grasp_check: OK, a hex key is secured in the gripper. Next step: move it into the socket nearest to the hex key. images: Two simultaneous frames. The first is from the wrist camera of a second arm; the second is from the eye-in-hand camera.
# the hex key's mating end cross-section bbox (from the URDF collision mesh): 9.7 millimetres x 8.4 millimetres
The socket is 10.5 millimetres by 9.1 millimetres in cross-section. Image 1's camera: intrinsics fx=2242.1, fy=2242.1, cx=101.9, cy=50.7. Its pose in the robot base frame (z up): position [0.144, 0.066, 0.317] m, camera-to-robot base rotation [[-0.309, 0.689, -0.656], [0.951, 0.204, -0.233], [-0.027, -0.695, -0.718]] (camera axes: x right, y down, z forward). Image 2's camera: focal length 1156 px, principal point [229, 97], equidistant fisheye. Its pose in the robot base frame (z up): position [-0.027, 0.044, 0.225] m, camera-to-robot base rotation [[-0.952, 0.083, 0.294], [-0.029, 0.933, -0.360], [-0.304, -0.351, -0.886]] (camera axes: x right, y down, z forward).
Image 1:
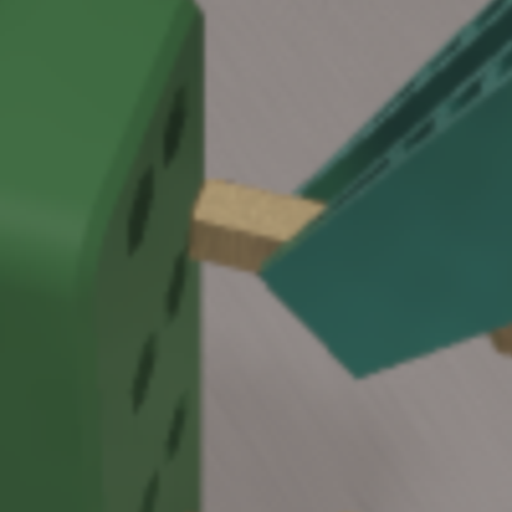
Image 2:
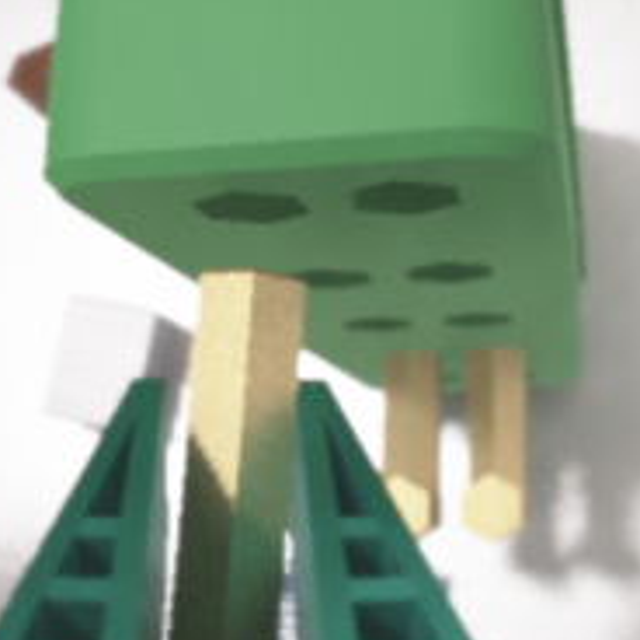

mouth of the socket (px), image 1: [140, 211]
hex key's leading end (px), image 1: [199, 217]
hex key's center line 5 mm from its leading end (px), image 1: [244, 227]
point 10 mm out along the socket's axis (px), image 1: [232, 232]
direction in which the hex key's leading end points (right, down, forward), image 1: [-0.94, -0.20, 0.29]
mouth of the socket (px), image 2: [250, 208]
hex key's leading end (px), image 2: [252, 279]
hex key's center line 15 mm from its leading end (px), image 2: [237, 463]
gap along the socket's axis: 6.3 mm
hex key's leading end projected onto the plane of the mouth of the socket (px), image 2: [254, 205]
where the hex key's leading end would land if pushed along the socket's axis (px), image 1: [141, 203]
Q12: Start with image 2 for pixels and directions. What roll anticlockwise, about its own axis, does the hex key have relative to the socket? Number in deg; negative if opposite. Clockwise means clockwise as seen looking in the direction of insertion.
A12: -18
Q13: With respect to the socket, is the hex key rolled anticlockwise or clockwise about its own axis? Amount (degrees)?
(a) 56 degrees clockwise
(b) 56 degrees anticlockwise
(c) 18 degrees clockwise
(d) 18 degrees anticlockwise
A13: c
